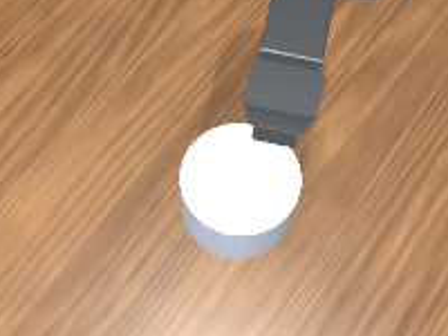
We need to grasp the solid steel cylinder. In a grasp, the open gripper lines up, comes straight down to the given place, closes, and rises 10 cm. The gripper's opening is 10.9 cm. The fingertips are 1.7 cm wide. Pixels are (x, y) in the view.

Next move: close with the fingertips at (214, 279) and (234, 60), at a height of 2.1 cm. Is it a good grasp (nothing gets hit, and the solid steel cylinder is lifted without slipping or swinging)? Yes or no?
Yes
